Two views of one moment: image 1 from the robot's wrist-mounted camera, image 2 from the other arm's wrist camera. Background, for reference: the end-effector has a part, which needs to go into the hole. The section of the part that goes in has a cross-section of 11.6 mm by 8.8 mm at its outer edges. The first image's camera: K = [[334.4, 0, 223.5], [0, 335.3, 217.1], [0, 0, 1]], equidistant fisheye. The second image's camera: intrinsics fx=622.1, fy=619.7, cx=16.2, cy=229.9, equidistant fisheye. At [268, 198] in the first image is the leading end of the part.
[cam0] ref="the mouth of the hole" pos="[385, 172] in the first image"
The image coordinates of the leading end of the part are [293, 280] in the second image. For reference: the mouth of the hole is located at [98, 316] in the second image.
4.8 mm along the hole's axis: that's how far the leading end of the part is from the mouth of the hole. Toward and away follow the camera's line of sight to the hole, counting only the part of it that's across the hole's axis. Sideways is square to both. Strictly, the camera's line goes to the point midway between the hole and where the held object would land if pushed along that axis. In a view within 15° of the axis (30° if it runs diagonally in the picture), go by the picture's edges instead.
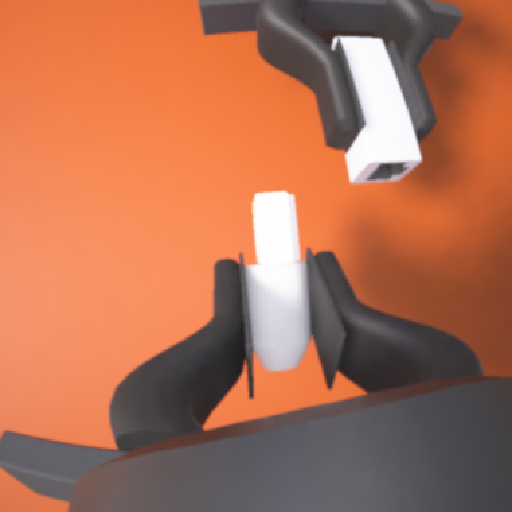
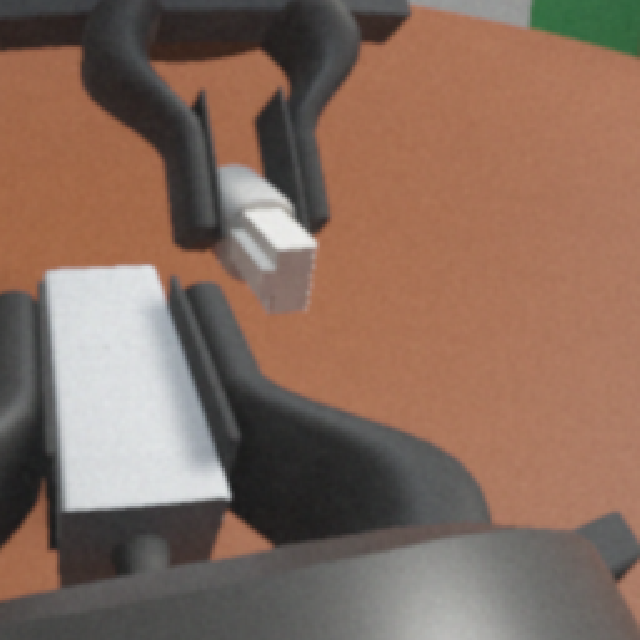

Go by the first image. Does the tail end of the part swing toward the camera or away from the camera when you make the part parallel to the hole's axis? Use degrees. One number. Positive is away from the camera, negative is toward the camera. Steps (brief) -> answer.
Tip at [268, 198]
30 mm back along its center line: [278, 328]
If it were straight, that would be at [279, 330]
The difference has a component of 2.9 px away from the camera
At about 1.02 px/mm, that's 2.9 / 1.02 = 2.8 mm
Its tail end leans asin(2.8 / 30) = 5° that way, so its tip points toward the camera
=> -5
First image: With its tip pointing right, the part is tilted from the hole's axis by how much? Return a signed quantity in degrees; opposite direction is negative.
2
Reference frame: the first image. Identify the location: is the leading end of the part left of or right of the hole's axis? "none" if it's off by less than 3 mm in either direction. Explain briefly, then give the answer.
Tip at [268, 198], hole at [385, 172]
Gap along the axis ≈ 4.8 mm
Pushed straight in, it lands at [266, 178]
Its miss has a component of 119.3 px left
Scale that way ≈ 4.1 px/mm
Offset = 119.3 / 4.1 = 29.1 mm
=> Left
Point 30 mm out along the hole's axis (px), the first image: [403, 293]
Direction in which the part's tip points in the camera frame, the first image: [-0.07, -0.99, 0.14]
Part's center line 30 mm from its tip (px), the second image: [233, 210]
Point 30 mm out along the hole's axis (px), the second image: [79, 217]
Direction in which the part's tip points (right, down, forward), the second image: [0.00, 0.38, -0.92]
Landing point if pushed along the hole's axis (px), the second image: [305, 298]
